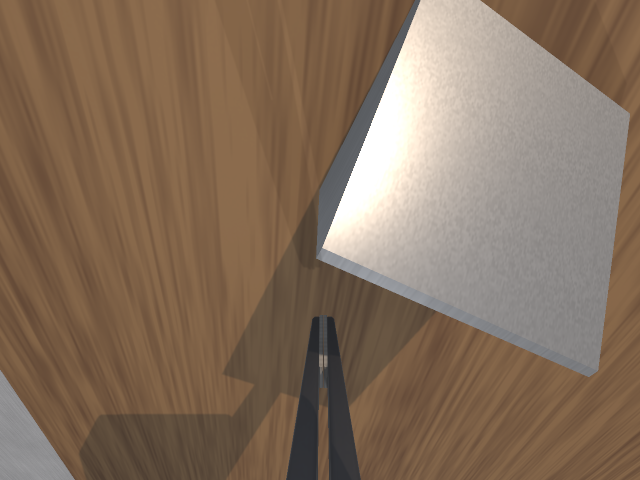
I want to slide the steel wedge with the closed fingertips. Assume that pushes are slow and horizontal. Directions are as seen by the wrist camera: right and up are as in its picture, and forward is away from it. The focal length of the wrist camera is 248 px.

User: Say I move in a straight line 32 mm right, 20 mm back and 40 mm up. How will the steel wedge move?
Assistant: It slides along with almost no turn.
